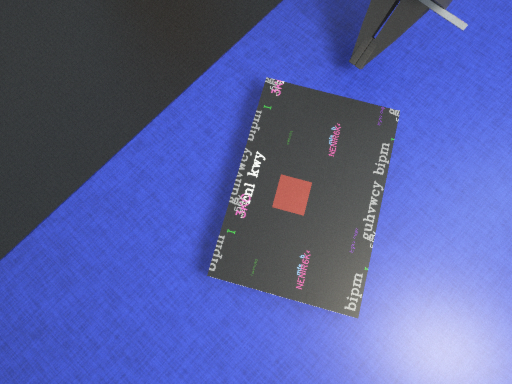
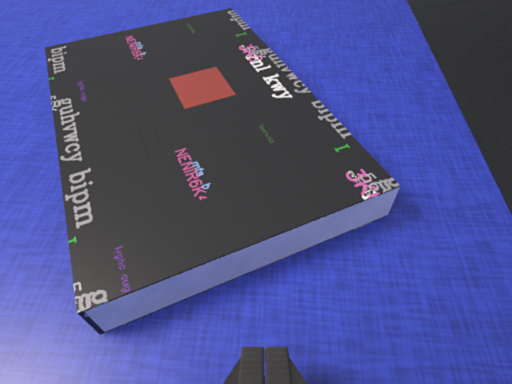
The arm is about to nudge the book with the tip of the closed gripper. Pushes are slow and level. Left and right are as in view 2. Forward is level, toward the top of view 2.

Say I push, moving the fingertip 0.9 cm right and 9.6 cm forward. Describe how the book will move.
It slides, and turns counterclockwise by about 15° (seen from above).
